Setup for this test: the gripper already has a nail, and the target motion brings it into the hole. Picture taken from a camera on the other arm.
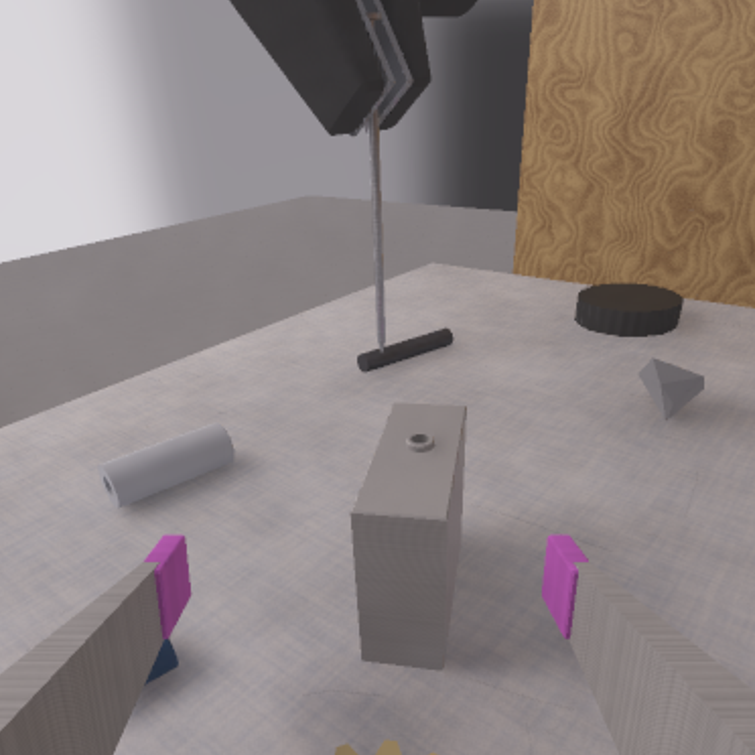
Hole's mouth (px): [420, 438]
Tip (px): [381, 352]
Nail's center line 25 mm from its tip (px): [378, 258]
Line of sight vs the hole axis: 62 degrees
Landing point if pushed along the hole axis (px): [384, 413]
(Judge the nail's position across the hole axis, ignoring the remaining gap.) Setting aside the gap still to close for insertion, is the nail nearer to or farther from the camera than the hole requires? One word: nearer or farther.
farther
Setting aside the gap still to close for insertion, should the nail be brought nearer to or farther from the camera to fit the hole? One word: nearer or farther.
nearer
